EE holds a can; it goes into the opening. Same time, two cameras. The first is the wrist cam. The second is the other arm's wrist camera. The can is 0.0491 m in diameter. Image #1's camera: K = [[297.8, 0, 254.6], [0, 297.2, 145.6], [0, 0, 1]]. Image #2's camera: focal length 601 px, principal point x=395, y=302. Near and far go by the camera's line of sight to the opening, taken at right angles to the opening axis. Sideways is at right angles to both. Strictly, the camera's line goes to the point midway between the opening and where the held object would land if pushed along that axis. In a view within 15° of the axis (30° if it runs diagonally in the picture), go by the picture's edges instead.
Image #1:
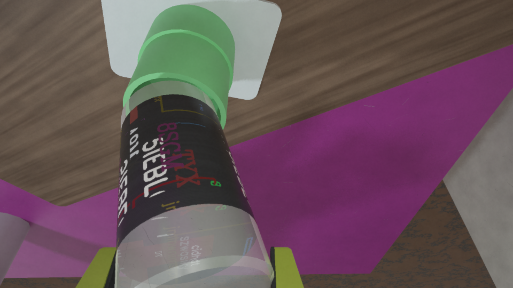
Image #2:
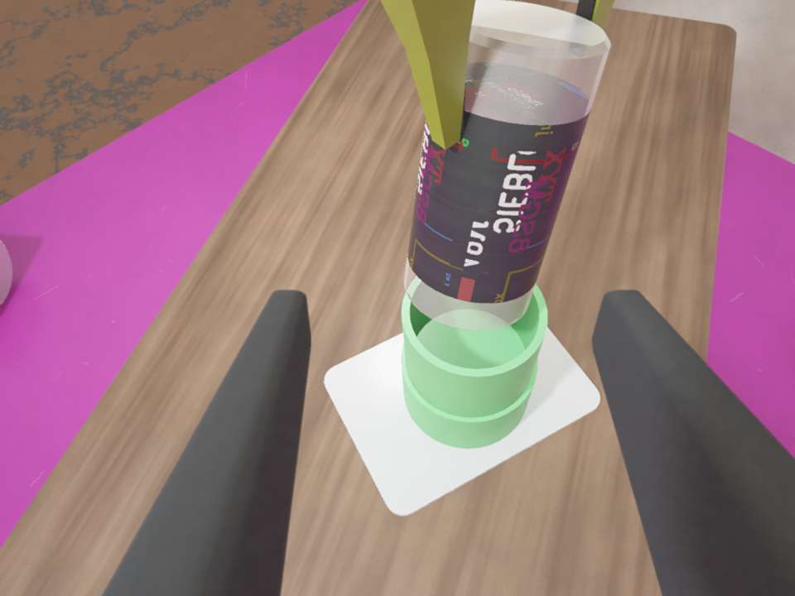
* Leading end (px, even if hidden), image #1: x=170, y=119
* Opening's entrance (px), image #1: x=175, y=114
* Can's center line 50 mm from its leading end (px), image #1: x=181, y=187
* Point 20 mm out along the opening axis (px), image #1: x=169, y=140
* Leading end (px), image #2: x=465, y=291
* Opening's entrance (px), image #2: x=473, y=311
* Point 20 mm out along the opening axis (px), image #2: x=477, y=282
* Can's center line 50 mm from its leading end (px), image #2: x=491, y=177
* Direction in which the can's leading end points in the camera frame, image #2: [-0.10, 0.76, 0.64]
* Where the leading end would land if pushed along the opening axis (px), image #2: x=464, y=304
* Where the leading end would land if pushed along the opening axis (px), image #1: x=173, y=108
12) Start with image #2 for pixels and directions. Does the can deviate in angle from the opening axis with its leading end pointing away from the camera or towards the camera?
Towards
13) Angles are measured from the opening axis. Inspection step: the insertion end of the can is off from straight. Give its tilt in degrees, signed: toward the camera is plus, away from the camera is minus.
18°
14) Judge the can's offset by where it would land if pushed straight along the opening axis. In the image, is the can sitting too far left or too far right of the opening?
Left
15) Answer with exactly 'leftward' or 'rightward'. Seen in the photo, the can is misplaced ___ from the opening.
leftward
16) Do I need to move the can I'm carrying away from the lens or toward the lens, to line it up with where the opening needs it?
I need to move it toward the lens.
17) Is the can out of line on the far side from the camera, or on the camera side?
On the far side from the camera, 2.9 mm.
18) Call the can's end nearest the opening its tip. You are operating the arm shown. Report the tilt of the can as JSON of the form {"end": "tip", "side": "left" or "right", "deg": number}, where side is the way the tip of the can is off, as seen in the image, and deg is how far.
{"end": "tip", "side": "left", "deg": 6}
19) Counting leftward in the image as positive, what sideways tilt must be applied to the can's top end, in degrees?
6°
